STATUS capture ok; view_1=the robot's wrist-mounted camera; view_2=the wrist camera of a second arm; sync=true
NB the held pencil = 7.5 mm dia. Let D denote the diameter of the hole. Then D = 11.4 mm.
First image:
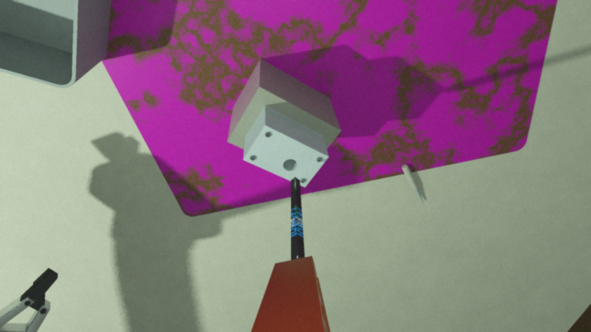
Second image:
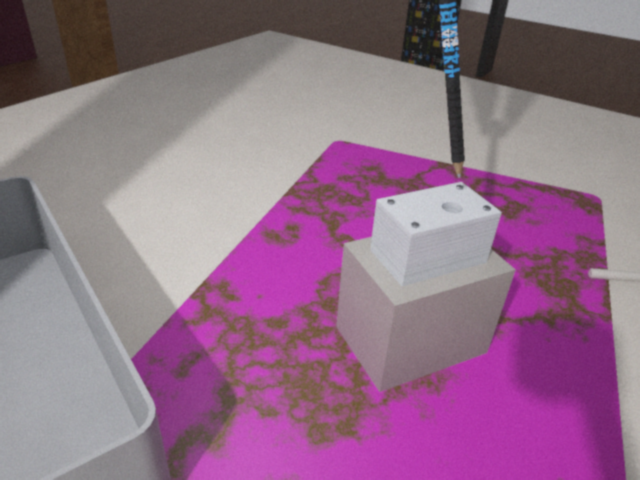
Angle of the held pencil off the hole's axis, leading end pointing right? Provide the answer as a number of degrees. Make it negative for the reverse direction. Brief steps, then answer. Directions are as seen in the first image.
Leading end at [295, 177]
50 mm back along its center line: [296, 208]
If it were straight, that would be at [300, 225]
The difference has a component of 2.9 px left
At about 1.61 px/mm, that's 2.9 / 1.61 = 1.8 mm
Its back end leans asin(1.8 / 50) = 2° that way, so its leading end points right
Final answer: 2
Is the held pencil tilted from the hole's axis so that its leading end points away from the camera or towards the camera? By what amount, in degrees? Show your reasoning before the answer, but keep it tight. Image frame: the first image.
If it were straight, the held pencil would be seen about 37° from end-on
It's seen about 23° from end-on
Its back end leans 37 - 23 = 14° towards the camera, so its leading end points away from the camera
Final answer: Away, 14°
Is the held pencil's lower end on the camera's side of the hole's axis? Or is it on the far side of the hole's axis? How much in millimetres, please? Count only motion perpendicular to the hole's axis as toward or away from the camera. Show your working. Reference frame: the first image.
The first image: leading end at [295, 177], hole at [290, 165]
The second image: leading end at [459, 177], hole at [452, 207]
Let g be the gap along the axis, d the offset away from the first image's camera, and s the offset to the right in the first image
s ≈ 2.8 mm
In the first image it looks 9.4 mm out along the axis: 0.58 g + 0.82 d - 0.01 s = 9.4
In the second image it looks 16.1 mm out along the axis: 0.86 g - 0.09 d + 0.49 s = 16.1
Solving: g = 17.1 mm, d = -0.6 mm
Final answer: Camera's side, 0.6 mm
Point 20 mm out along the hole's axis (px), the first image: [291, 180]
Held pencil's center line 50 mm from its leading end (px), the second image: [452, 81]
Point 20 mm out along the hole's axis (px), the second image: [459, 174]
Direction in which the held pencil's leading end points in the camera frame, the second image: [0.19, 0.85, 0.50]
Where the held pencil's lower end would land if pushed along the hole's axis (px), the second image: [452, 205]
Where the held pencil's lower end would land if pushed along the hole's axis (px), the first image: [293, 164]
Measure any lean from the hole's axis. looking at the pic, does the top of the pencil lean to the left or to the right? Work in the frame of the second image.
left
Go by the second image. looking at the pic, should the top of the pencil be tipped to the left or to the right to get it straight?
right
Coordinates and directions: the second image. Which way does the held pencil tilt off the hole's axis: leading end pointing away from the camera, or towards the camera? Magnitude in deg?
Towards, 1°
